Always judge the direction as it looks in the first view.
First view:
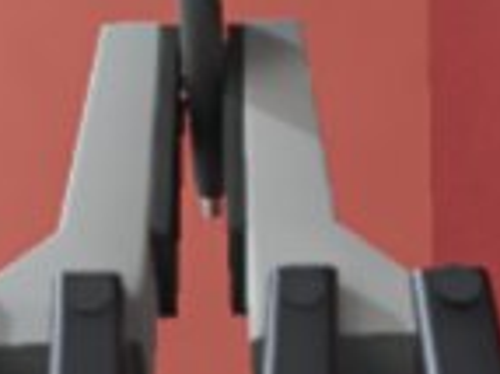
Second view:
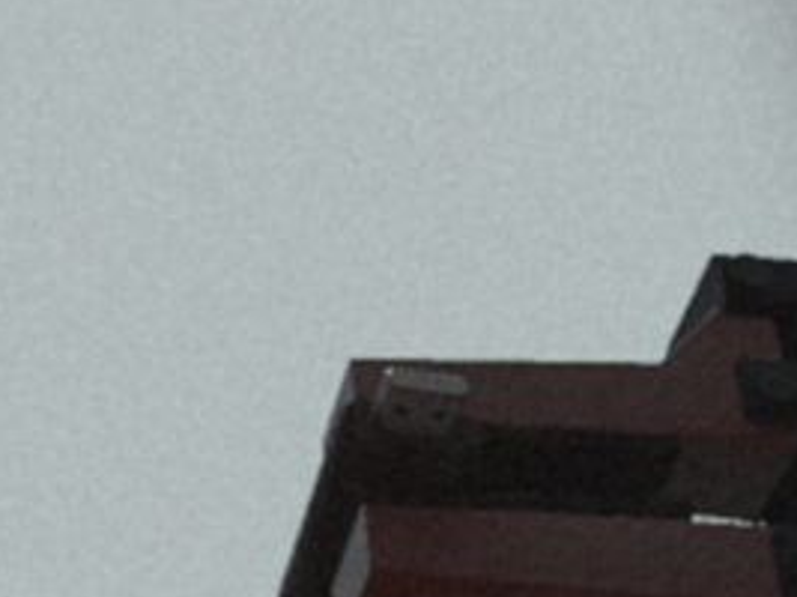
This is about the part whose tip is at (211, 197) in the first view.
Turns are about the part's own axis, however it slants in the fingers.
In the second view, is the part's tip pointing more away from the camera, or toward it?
Toward
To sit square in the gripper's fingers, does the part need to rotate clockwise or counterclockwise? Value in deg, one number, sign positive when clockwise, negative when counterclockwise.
6
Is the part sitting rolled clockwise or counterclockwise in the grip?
Counterclockwise
